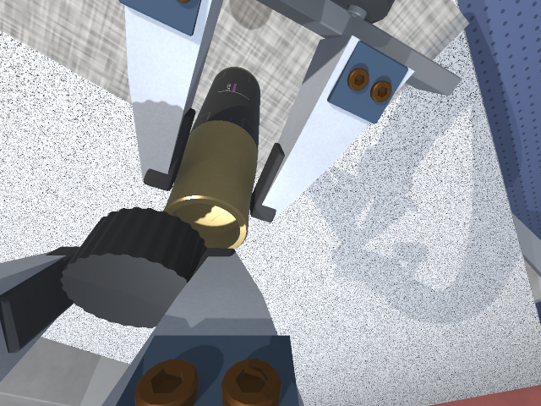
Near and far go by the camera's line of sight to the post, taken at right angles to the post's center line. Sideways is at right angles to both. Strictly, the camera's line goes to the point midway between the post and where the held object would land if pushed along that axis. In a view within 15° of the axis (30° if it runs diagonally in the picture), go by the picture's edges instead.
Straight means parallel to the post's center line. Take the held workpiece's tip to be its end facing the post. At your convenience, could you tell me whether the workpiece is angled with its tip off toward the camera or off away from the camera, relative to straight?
Away

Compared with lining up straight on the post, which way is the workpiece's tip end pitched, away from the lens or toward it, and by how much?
Away from the lens, 3°

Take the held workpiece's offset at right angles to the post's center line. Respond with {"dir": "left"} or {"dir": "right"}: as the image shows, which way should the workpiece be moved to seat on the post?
{"dir": "right"}

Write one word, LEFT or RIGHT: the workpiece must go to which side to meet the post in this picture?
RIGHT

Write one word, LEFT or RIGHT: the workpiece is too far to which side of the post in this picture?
LEFT
